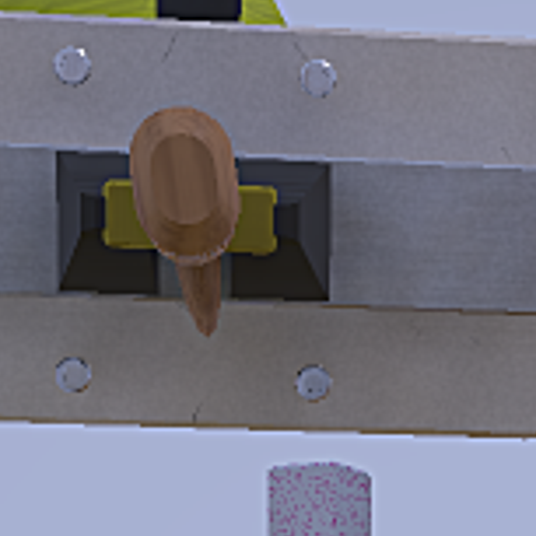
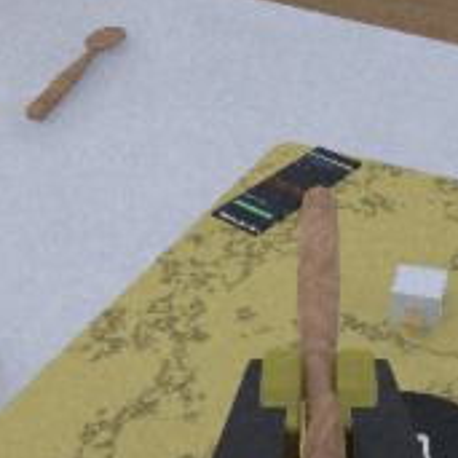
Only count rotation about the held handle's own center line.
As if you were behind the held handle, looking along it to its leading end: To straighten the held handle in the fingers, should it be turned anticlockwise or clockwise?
anticlockwise
